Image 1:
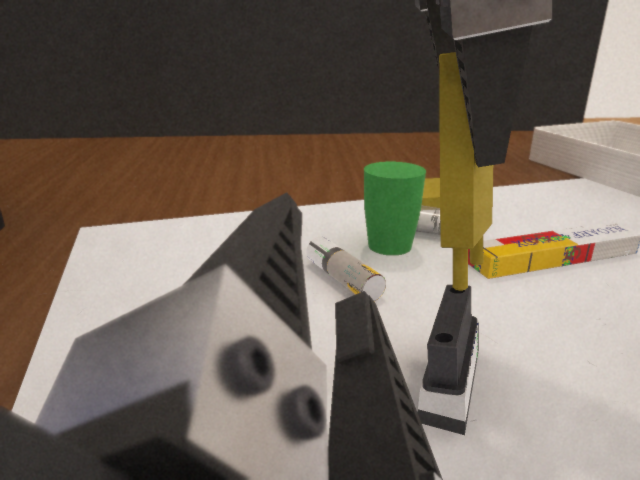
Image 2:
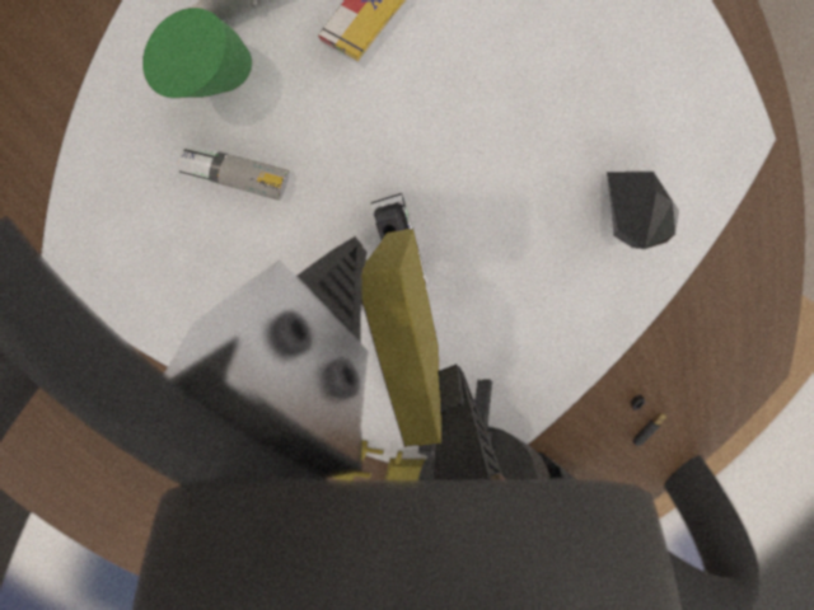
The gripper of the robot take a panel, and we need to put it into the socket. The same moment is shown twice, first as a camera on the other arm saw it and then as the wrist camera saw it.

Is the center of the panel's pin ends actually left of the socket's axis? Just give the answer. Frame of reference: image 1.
No

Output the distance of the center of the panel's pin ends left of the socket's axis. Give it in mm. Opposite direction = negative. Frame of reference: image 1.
-5.8

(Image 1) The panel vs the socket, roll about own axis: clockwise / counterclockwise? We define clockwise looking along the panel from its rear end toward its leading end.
Clockwise

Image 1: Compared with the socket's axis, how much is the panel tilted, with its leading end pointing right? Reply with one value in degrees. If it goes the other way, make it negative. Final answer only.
-1

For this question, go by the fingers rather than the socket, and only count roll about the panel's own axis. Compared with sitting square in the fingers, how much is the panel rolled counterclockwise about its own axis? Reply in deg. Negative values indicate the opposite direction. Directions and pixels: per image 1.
-20

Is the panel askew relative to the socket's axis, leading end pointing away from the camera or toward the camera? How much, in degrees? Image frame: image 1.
11 deg toward

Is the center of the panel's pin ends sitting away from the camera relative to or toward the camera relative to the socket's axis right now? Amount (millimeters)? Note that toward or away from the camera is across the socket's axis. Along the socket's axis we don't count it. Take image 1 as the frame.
2.0 mm toward

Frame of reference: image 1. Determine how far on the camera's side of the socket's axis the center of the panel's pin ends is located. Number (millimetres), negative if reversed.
2.0
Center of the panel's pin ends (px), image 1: (469, 275)
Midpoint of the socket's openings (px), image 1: (451, 312)
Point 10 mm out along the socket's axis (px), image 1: (450, 285)
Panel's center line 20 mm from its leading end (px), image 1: (469, 212)
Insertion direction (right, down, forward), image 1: [0.12, 0.93, 0.36]
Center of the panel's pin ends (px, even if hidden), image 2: (416, 281)
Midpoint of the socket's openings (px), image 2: (400, 265)
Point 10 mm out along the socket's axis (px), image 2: (399, 276)
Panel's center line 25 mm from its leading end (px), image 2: (412, 304)
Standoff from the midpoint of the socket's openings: 14.5 mm
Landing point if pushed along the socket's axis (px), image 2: (415, 264)
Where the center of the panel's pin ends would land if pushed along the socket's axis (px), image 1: (469, 315)
